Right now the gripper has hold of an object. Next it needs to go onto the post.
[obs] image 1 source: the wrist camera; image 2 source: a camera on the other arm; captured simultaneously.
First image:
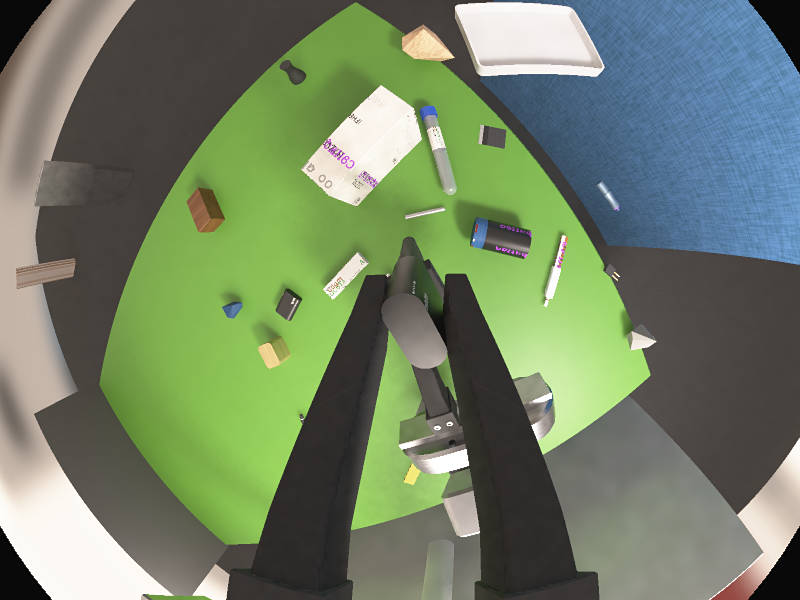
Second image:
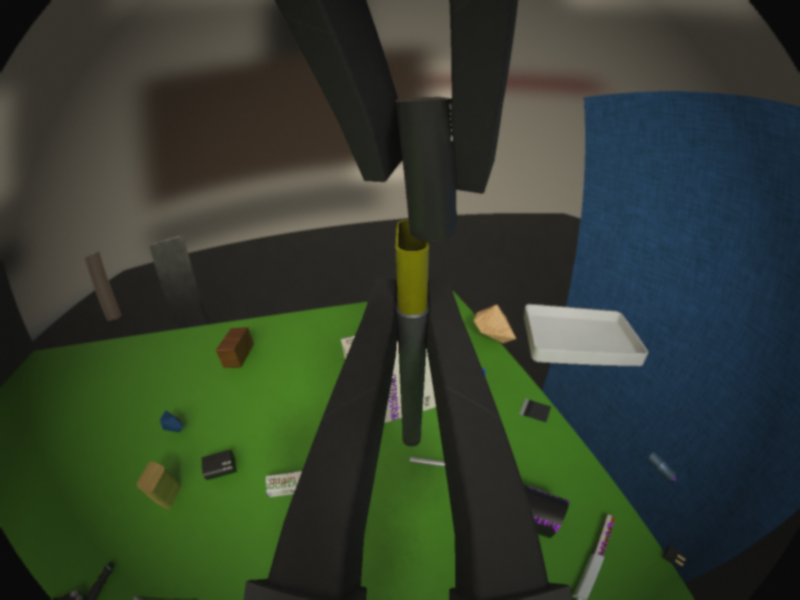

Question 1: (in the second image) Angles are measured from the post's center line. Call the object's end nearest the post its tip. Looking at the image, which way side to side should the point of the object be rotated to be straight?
Left

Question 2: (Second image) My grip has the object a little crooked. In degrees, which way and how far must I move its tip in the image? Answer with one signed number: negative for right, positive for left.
4°

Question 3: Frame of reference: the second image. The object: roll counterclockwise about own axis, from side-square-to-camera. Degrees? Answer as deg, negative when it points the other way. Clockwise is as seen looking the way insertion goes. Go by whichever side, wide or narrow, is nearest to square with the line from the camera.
5

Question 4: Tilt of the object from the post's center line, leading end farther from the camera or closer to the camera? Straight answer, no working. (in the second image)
farther

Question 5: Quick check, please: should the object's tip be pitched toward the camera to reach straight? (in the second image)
Yes

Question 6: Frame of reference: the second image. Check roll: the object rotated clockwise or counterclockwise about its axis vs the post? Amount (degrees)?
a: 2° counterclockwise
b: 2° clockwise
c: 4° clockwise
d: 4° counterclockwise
a

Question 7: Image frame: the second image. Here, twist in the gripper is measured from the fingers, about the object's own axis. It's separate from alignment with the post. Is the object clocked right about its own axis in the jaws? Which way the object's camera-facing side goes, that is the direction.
yes

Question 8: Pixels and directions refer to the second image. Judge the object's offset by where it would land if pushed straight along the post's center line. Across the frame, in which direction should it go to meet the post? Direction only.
left

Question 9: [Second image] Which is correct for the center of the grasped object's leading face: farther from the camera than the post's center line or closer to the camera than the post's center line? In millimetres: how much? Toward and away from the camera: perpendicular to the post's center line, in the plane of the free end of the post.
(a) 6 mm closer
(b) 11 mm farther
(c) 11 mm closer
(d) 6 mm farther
d
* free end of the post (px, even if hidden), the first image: (411, 301)
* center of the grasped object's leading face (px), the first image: (418, 286)
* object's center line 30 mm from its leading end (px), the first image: (415, 327)
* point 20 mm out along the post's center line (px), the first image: (411, 322)
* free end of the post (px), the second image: (411, 234)
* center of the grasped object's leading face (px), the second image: (430, 218)
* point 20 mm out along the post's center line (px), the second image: (410, 161)
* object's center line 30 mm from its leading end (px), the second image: (422, 112)
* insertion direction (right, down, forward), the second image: [0.03, 0.79, 0.61]
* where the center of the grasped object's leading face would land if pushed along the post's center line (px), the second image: (429, 226)
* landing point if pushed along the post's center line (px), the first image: (418, 284)

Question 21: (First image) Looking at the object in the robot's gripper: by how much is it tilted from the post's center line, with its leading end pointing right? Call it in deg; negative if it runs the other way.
2

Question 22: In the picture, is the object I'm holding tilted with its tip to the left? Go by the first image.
No
